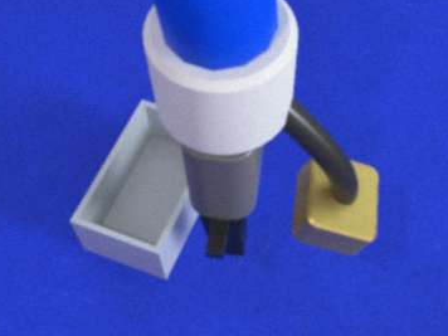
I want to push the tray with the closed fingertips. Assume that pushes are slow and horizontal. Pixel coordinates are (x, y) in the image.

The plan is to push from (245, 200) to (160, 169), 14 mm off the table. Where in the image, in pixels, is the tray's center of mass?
(154, 190)

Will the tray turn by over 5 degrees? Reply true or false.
true
